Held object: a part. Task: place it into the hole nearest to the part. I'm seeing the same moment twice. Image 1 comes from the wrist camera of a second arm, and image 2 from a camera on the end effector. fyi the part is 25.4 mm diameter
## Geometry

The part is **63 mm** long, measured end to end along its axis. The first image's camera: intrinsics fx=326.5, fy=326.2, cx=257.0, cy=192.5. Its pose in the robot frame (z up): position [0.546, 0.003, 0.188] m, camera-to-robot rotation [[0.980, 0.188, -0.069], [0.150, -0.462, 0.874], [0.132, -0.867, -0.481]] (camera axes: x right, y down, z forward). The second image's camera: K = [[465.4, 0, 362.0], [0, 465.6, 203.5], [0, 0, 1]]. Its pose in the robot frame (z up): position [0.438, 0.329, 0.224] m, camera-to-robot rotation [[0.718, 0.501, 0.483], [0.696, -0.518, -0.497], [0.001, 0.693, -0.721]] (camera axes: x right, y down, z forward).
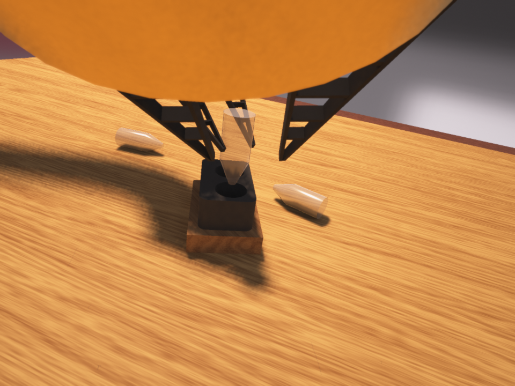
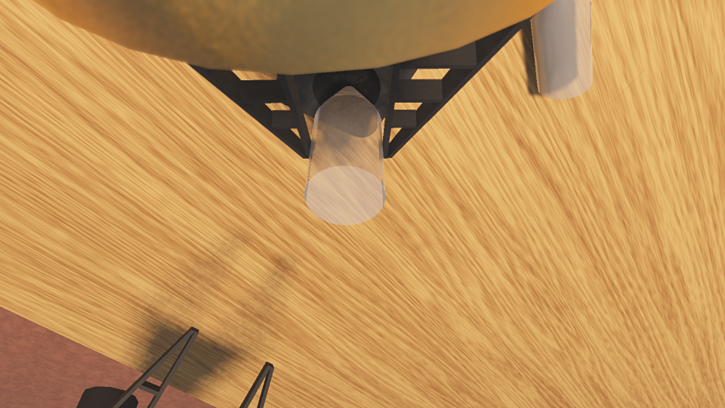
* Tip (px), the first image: x=232, y=183
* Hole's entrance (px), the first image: x=231, y=189
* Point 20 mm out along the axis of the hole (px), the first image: x=233, y=169
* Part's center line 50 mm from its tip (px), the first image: x=237, y=128
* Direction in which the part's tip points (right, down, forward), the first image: [-0.13, 0.87, 0.48]
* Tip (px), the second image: x=349, y=92
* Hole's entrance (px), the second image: x=346, y=88
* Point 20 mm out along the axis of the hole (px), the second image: x=345, y=114
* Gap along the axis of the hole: 5 mm
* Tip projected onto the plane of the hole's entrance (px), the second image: x=349, y=86
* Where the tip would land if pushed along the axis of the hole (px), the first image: x=231, y=188

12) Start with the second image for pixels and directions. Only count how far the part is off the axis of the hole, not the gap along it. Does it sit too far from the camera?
No.

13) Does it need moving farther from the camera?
Yes.

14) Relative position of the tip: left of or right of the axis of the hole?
Right

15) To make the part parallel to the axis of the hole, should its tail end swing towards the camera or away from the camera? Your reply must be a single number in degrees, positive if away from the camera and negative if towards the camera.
0
